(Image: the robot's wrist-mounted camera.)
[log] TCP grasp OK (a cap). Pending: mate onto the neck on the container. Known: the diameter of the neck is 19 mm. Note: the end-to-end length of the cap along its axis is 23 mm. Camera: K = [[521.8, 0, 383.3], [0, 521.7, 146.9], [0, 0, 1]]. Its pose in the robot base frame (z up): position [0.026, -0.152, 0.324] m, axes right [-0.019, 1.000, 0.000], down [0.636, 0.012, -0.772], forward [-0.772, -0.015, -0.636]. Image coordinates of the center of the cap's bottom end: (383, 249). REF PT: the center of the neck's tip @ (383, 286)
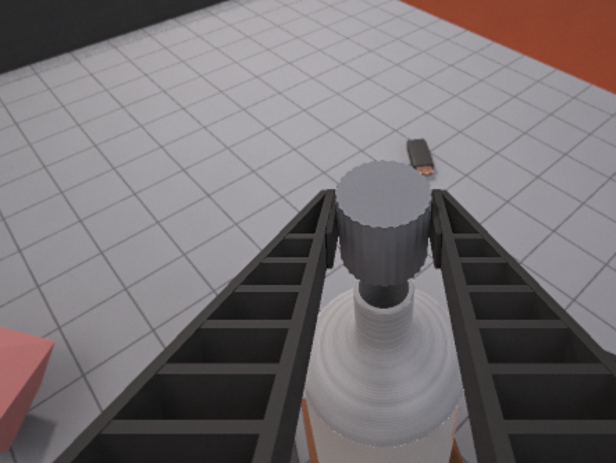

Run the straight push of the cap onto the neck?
Yes. It's lined up and straight, so slide it straight on.
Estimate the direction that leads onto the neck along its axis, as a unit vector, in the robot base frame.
[0.00, 0.00, -1.00]
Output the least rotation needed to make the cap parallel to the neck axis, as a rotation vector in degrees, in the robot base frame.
[0, 0, 0]
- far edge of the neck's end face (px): (383, 261)
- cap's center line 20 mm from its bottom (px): (383, 200)
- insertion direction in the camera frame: [0.00, 0.77, 0.64]
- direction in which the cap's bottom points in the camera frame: [0.00, 0.77, 0.64]
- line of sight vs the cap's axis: 39 deg
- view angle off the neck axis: 36 deg
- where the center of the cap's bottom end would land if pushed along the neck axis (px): (383, 286)
